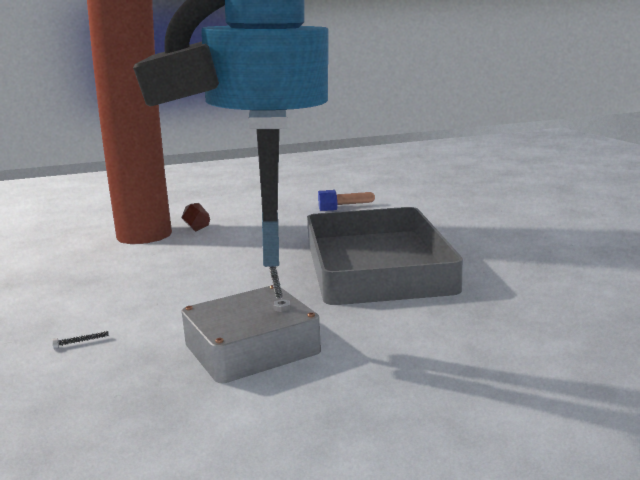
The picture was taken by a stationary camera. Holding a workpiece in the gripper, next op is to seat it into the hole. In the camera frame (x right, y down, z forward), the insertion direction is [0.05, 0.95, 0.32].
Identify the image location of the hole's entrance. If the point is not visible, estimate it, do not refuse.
[281, 302]
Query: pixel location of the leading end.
[279, 297]
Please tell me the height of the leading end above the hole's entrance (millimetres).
3.9
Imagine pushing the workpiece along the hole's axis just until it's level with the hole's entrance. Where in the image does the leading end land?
[279, 302]
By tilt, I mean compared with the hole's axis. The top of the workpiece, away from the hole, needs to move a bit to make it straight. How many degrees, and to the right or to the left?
8° to the right
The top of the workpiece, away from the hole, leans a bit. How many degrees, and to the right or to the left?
8° to the left
